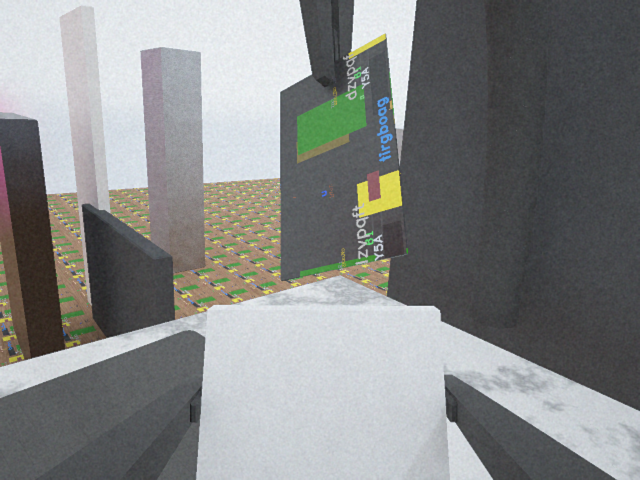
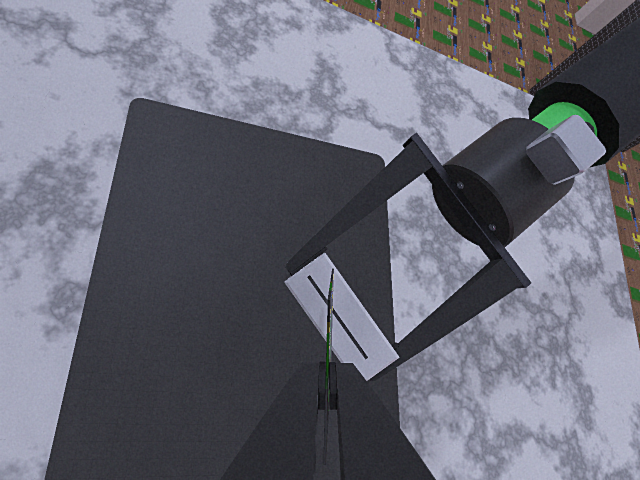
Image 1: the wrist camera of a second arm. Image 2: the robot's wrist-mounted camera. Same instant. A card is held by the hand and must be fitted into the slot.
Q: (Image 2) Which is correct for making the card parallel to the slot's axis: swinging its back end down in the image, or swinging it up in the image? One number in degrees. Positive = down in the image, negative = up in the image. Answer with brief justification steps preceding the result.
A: Tip at (331, 320)
50 mm back along its center line: (329, 349)
If it were straight, that would be at (334, 339)
The difference has a component of 9.6 px down in the image
At about 2.51 px/mm, that's 9.6 / 2.51 = 3.8 mm
Its back end leans asin(3.8 / 50) = 4° that way, so its tip points up in the image
Answer: -4
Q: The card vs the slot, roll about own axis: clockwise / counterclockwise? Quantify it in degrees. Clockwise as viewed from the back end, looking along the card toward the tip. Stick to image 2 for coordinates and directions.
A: 37° clockwise
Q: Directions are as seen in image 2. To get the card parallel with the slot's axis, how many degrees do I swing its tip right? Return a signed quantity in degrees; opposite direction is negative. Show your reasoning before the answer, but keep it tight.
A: Tip at (331, 320)
50 mm back along its center line: (329, 349)
If it were straight, that would be at (334, 339)
The difference has a component of 4.7 px left
At about 2.49 px/mm, that's 4.7 / 2.49 = 1.9 mm
Its back end leans asin(1.9 / 50) = 2° that way, so its tip points right
Answer: -2
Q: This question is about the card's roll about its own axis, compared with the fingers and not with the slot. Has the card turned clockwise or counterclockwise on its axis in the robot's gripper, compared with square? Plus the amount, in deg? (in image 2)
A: 1° clockwise
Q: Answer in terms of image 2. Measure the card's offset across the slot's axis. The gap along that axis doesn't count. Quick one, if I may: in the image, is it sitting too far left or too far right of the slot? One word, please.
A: left
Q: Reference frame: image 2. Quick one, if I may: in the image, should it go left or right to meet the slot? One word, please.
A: right
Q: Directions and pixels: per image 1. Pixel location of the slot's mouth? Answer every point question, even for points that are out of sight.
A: (331, 308)
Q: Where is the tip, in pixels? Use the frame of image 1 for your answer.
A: (338, 269)
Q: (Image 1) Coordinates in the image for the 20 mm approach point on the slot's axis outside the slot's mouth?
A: (331, 250)
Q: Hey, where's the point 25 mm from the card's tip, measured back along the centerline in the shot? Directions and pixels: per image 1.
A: (334, 202)
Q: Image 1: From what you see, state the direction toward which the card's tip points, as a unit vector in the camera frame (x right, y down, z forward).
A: [0.03, 0.95, -0.31]
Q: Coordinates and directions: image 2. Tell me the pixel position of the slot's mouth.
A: (337, 317)
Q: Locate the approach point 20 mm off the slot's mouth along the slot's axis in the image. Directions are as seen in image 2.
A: (338, 323)
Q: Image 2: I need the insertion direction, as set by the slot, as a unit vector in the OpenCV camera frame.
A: [0.01, 0.04, 1.00]
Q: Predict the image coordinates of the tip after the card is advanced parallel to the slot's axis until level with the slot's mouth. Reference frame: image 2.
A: (331, 316)
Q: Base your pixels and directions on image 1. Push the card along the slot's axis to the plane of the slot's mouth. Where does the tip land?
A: (338, 309)
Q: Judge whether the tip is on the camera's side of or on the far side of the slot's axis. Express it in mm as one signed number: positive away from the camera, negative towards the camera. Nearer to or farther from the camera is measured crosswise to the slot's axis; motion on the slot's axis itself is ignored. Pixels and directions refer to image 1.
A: 2.7
